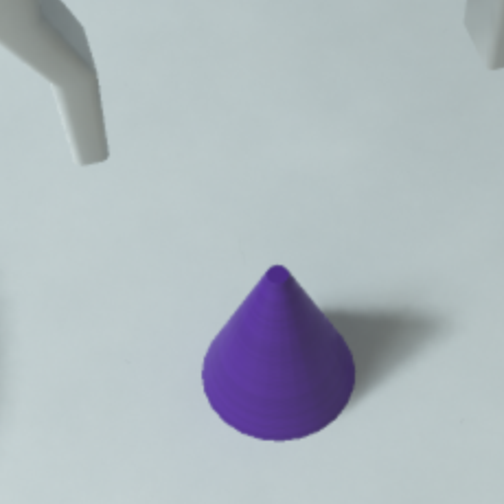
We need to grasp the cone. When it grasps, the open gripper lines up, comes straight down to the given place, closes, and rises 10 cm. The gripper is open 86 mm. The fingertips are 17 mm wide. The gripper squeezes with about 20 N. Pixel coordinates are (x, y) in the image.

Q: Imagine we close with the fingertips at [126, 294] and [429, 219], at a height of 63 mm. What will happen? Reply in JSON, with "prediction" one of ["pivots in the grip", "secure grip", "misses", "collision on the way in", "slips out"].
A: {"prediction": "misses"}
